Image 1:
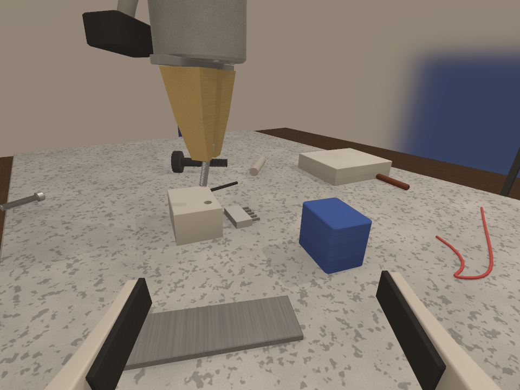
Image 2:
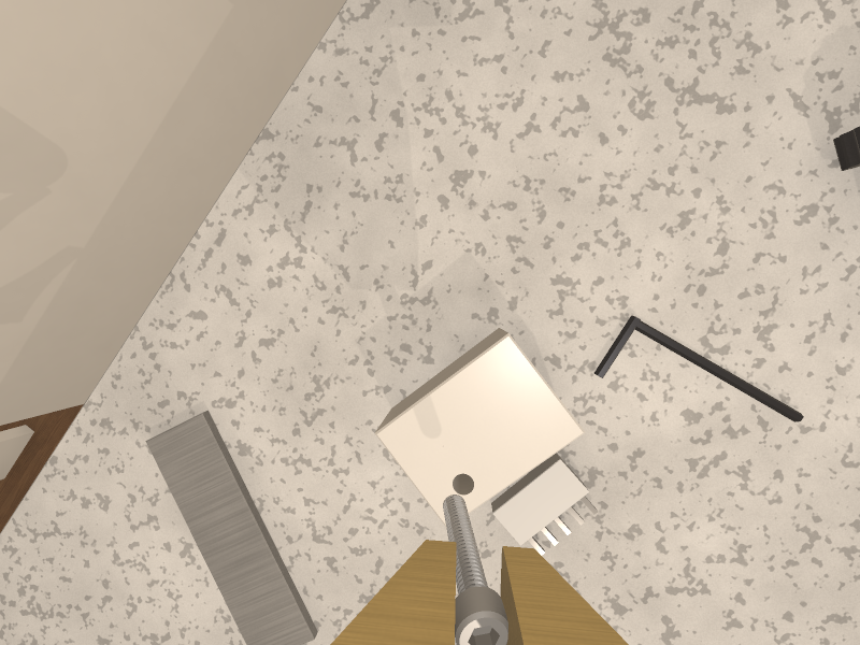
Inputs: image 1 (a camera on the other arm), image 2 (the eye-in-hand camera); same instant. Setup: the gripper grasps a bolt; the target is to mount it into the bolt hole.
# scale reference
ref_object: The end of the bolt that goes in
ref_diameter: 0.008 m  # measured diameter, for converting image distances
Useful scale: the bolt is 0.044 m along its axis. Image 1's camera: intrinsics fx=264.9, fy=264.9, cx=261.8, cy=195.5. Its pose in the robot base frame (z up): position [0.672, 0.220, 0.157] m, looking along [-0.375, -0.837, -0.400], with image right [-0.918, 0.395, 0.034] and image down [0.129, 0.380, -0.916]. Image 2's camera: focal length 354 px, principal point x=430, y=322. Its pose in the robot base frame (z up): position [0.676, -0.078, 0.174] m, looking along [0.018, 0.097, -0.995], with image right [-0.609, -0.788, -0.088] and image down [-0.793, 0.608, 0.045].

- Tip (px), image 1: x=202, y=186
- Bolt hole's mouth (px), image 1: x=207, y=202
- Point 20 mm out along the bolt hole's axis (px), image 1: x=206, y=184
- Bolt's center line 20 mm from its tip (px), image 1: x=205, y=167
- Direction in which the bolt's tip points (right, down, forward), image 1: [-0.19, 0.95, 0.27]
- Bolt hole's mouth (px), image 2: x=463, y=484
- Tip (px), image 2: x=454, y=504
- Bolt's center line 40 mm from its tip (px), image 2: x=479, y=620
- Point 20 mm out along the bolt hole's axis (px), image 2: x=463, y=513
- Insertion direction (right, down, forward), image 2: [0.09, -0.04, 1.00]
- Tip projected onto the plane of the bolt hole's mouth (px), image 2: x=455, y=476
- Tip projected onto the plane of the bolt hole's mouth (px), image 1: x=204, y=203
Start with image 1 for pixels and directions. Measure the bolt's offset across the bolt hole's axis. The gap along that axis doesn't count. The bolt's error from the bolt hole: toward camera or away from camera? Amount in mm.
Toward camera, 2 mm.
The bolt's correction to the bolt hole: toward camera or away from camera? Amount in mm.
Away from camera, 2 mm.
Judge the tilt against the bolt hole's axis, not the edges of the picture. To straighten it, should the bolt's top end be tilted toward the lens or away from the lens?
Toward the lens, 5.7 degrees.
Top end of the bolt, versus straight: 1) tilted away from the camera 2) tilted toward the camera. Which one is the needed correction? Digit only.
2
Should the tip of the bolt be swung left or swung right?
It should be swung right.
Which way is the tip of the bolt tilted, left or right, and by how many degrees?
Left, 10.3 degrees
